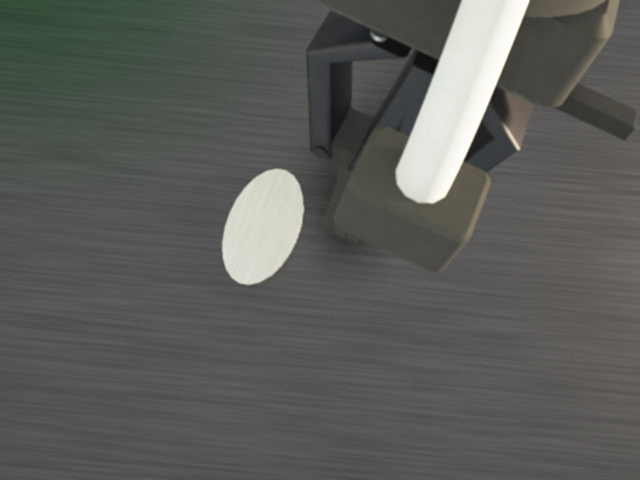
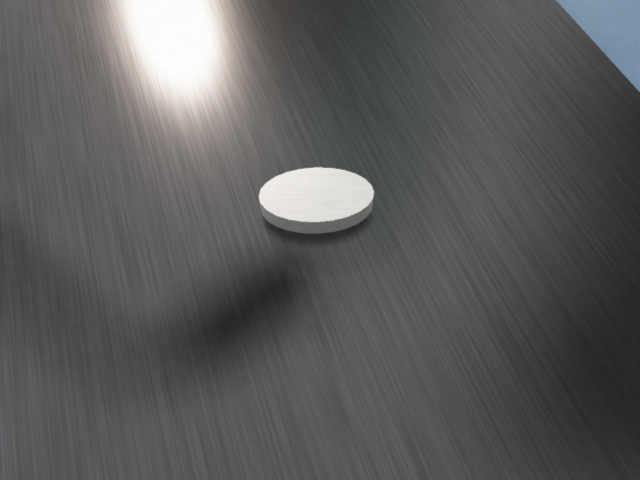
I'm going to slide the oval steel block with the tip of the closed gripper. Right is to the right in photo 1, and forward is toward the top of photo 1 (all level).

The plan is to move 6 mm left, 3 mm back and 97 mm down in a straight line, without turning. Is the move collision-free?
Yes
